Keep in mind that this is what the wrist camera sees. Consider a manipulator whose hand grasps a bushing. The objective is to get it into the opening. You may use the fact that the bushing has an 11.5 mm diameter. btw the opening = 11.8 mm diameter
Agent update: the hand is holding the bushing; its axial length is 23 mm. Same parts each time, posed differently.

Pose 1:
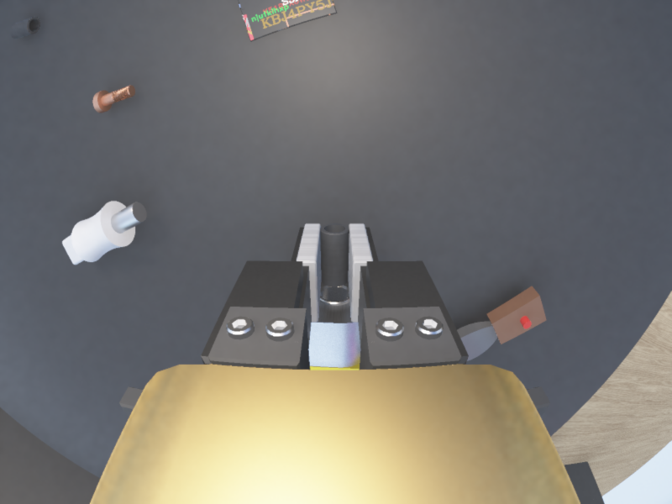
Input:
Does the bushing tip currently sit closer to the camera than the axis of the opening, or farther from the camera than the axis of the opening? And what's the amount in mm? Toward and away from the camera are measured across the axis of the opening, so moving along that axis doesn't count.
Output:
0 mm
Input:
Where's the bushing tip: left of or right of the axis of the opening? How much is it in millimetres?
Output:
0 mm
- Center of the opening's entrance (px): (335, 292)
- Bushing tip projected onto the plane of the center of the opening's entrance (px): (334, 292)
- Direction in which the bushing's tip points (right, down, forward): [0.00, 0.90, 0.44]

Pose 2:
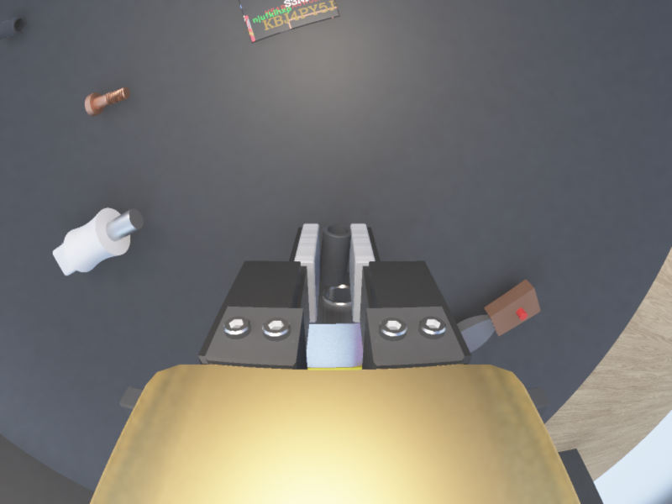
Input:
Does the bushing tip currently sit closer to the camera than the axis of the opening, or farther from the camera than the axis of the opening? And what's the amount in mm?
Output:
0 mm
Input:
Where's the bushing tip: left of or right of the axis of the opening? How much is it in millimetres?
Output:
4 mm left
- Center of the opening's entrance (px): (341, 293)
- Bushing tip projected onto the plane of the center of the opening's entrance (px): (332, 293)
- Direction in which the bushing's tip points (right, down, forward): [-0.11, 0.86, 0.50]
